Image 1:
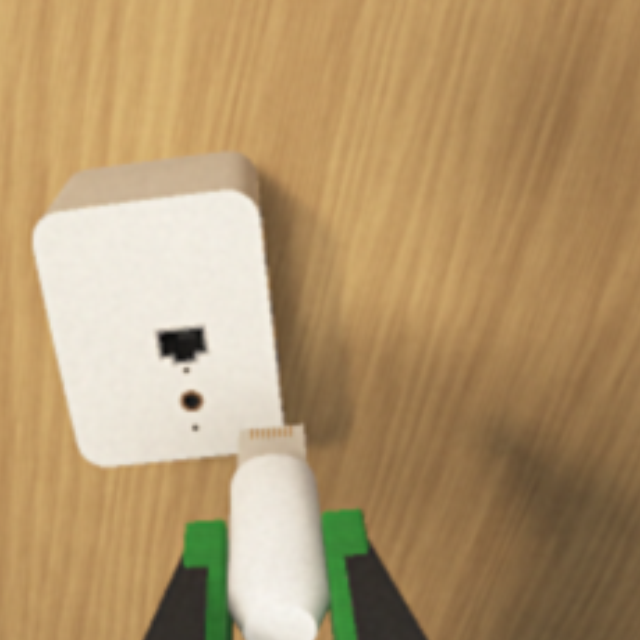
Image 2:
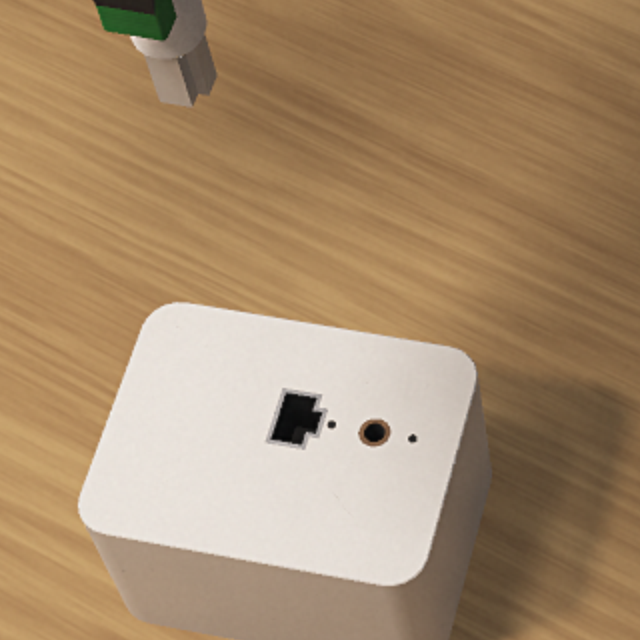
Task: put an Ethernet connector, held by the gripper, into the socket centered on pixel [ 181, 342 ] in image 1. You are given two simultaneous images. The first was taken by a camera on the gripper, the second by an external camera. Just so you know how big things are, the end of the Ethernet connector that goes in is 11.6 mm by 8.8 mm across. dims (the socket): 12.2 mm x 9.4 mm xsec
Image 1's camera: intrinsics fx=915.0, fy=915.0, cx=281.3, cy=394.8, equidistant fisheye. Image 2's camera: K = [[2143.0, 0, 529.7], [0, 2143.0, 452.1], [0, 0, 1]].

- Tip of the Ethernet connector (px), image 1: (272, 442)
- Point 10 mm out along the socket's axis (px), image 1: (179, 358)
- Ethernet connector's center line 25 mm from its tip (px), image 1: (275, 522)
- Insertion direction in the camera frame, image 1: [-0.04, -0.47, 0.88]
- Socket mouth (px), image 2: (293, 418)
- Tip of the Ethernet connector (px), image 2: (186, 81)
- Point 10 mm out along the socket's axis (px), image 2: (286, 395)
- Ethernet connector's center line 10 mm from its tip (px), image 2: (175, 47)
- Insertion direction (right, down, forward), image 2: [0.05, 0.49, 0.87]
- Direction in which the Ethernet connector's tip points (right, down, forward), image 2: [0.06, 0.48, 0.87]
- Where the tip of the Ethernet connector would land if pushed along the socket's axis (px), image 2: (257, 317)
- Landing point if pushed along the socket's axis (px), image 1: (263, 279)
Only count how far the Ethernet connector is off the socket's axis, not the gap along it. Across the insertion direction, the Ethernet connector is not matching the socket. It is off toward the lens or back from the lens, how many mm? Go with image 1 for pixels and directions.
Toward the lens, 19.3 mm.
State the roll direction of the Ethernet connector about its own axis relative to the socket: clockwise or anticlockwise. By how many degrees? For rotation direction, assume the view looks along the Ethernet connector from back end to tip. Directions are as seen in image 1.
2° clockwise
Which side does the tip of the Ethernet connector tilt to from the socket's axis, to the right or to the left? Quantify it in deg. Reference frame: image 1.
1° right
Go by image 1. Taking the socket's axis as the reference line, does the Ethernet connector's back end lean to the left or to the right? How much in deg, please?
1° left
